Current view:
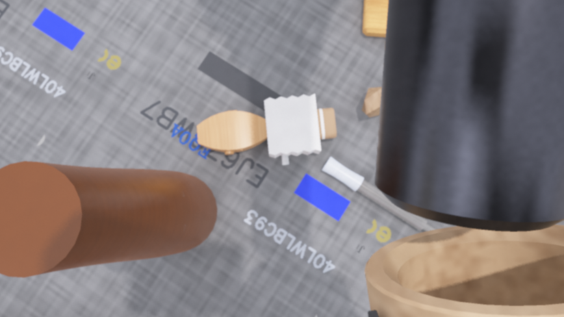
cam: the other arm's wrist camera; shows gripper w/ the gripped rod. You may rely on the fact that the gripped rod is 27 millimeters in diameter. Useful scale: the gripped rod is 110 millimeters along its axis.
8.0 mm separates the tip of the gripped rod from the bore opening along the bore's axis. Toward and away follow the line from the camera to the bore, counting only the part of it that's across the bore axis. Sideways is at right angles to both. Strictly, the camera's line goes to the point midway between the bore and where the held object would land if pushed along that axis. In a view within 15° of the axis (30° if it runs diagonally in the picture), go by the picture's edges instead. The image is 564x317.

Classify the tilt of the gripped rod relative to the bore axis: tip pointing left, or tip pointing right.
Left
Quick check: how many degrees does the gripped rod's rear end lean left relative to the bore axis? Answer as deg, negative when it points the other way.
-13
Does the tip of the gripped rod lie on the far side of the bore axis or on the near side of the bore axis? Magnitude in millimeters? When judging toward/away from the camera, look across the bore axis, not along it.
1.2 mm to the far side
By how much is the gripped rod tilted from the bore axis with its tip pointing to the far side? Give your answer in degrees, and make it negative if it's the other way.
4
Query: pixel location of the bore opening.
(496, 256)
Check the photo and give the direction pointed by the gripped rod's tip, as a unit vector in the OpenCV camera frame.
[-0.03, 0.98, 0.20]
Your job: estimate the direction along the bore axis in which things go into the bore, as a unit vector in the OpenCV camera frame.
[0.16, 0.99, 0.05]
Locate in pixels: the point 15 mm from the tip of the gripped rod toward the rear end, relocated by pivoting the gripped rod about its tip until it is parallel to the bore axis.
(452, 102)
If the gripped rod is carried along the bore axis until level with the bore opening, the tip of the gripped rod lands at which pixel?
(473, 254)
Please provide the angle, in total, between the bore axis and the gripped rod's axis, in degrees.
14
